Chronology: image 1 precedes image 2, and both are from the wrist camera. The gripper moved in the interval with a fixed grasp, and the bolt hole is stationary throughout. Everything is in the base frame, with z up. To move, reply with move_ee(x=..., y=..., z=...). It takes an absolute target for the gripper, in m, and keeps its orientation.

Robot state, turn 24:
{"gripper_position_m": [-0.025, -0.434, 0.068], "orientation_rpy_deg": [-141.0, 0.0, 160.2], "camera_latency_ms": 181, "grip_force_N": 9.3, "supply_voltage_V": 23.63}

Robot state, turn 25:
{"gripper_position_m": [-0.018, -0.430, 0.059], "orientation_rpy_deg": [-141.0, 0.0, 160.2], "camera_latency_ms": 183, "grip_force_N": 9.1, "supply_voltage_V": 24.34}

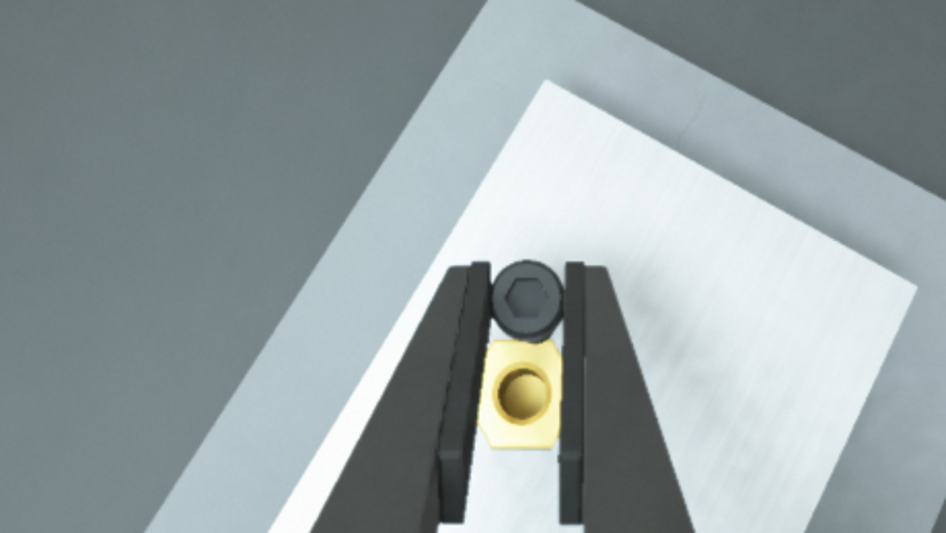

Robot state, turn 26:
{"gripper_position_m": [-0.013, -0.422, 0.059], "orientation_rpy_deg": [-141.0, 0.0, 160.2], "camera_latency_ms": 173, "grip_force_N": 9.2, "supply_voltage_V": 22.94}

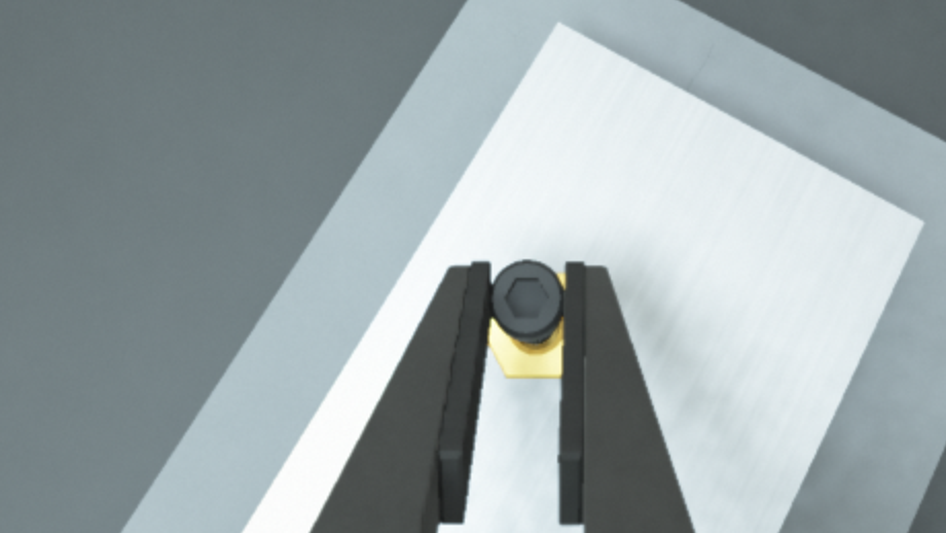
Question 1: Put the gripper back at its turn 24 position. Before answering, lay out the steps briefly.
Now at [-0.013, -0.422, 0.059]
Move by [-0.012, -0.012, 0.009]
x: -0.013 - 0.012 = -0.025
y: -0.422 - 0.012 = -0.434
z: 0.059 + 0.009 = 0.068
=> move_ee(x=-0.025, y=-0.434, z=0.068)
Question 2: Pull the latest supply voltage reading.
22.94 V
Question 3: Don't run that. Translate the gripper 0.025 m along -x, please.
move_ee(x=-0.038, y=-0.422, z=0.059)
